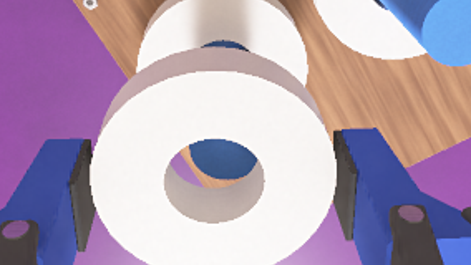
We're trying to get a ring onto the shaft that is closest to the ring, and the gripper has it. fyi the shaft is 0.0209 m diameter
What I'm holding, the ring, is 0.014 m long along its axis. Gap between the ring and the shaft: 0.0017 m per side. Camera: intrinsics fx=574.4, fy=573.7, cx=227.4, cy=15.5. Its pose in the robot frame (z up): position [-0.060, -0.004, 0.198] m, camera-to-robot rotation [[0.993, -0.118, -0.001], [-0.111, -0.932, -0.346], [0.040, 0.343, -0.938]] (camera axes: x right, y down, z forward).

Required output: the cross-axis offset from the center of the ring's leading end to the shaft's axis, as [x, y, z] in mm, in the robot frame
[3.7, -2.3, 0.0]
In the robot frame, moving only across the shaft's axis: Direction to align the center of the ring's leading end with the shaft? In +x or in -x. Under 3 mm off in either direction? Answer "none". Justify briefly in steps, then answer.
Move right ≈ 3.9 mm, along [1.00, -0.07, 0.00]
Move away from the camera ≈ 2.1 mm, along [-0.07, -1.00, 0.00]
x: 3.9 × 1.0 + 2.1 × -0.07 = 3.8 mm
=> +x
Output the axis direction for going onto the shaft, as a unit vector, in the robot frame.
[0.00, 0.00, -1.00]
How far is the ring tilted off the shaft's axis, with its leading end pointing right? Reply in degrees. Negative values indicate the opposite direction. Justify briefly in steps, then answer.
Leading end at (213, 149)
10 mm back along its center line: (214, 172)
If it were straight, that would be at (214, 172)
The difference has a component of 0.0 px right
At about 4.07 px/mm, that's 0.0 / 4.07 = 0.0 mm
Its back end leans asin(0.0 / 10) = 0° that way
=> 0
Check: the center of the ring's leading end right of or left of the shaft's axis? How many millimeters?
left, 3.9 mm
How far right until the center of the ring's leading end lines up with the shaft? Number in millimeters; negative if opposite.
+3.9
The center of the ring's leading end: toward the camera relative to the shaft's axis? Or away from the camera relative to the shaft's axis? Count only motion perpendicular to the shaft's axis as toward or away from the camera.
toward
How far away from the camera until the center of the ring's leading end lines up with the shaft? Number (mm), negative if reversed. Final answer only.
+2.1
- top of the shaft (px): (228, 147)
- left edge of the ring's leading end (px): (101, 155)
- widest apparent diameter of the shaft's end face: 77 px
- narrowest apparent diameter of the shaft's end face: 66 px
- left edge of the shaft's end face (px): (189, 149)
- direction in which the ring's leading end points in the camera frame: [-0.04, -0.34, 0.94]
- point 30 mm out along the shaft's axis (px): (233, 223)
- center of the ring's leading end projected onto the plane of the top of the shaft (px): (213, 141)
